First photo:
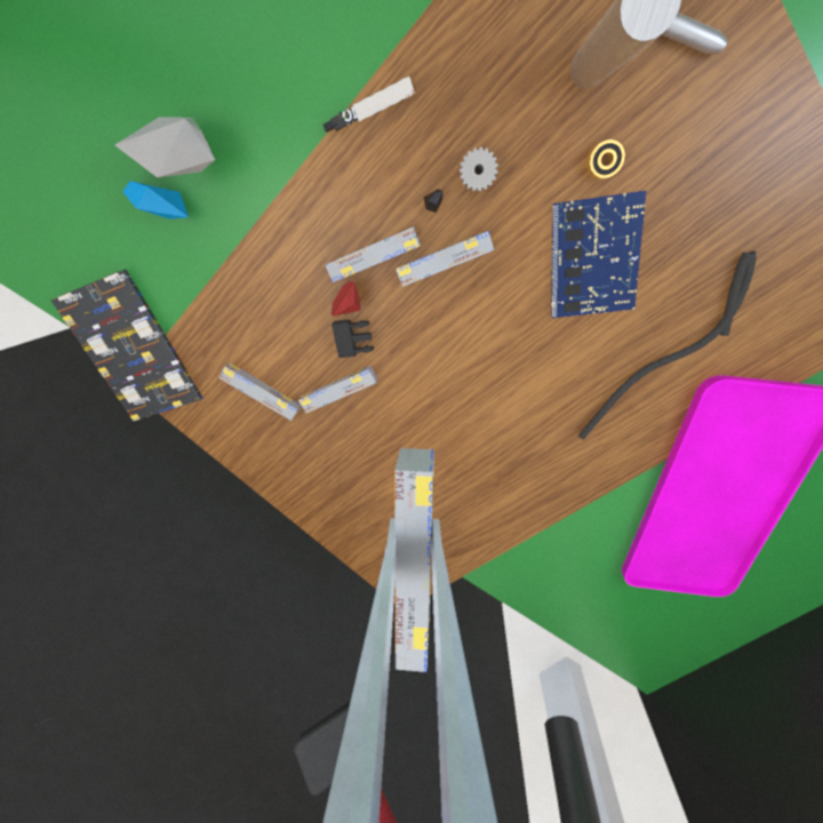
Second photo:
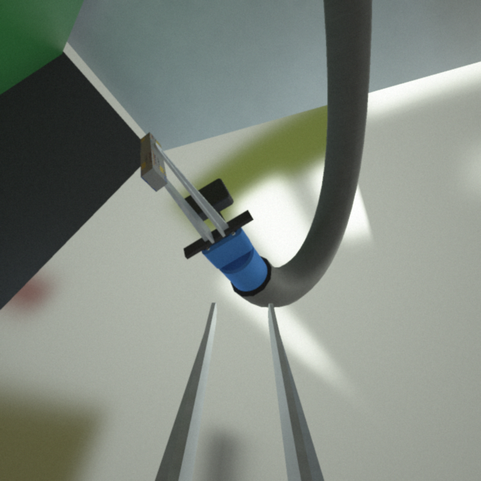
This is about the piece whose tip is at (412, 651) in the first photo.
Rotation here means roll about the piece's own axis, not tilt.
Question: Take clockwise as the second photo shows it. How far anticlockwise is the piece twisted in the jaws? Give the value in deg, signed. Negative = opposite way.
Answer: 4
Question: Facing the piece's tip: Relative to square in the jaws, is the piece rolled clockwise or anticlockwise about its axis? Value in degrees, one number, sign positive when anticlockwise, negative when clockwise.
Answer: 4
